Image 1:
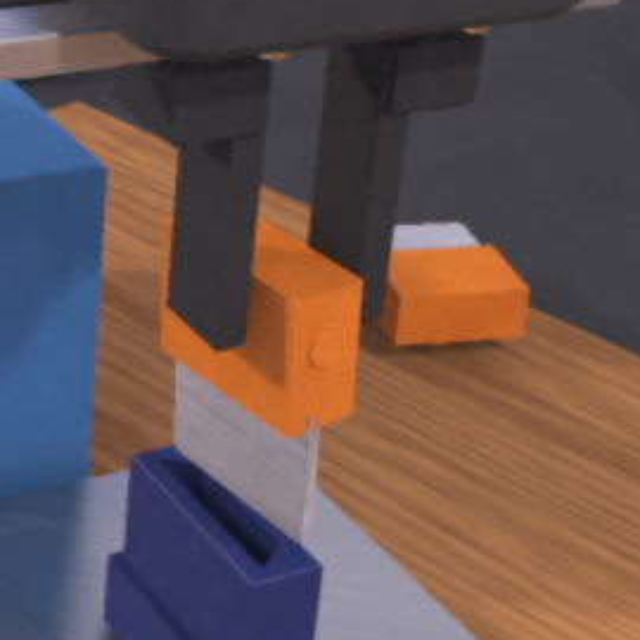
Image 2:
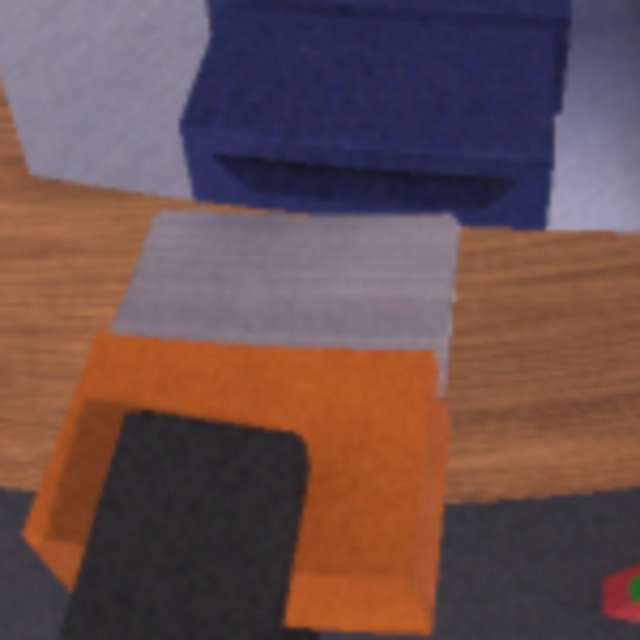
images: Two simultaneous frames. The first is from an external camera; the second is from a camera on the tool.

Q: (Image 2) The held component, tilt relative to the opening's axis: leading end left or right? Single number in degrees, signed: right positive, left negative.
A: 1

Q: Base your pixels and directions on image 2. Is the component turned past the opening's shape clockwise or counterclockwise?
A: counterclockwise

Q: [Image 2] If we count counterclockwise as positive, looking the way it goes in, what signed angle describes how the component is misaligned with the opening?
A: 8°

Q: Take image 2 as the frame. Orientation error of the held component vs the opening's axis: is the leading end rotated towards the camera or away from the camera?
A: Away

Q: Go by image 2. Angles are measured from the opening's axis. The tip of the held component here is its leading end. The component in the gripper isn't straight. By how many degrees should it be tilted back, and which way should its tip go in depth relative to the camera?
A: 3°, tip toward the camera

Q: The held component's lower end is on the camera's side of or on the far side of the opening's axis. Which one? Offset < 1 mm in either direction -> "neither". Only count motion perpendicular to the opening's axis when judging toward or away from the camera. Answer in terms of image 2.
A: Far side

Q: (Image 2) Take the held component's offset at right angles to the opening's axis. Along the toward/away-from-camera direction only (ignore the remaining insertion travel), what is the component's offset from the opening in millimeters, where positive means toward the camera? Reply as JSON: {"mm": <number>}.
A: {"mm": -1.8}
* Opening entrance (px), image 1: (223, 507)
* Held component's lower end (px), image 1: (248, 488)
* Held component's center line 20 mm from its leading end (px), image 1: (253, 385)
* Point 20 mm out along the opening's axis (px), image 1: (233, 404)
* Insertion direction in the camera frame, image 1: [-0.09, 0.90, 0.42]
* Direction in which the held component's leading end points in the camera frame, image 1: [-0.04, 0.89, 0.45]
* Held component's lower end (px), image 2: (307, 231)
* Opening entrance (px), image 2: (364, 186)
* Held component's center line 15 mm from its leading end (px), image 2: (283, 337)
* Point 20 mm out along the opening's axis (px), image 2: (340, 329)
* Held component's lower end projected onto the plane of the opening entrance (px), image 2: (317, 187)
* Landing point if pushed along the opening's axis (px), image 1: (245, 522)

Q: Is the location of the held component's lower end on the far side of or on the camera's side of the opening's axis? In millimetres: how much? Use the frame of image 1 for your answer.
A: 4.0 mm to the camera's side

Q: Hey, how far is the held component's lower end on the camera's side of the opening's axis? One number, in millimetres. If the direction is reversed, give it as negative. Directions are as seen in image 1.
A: 4.0
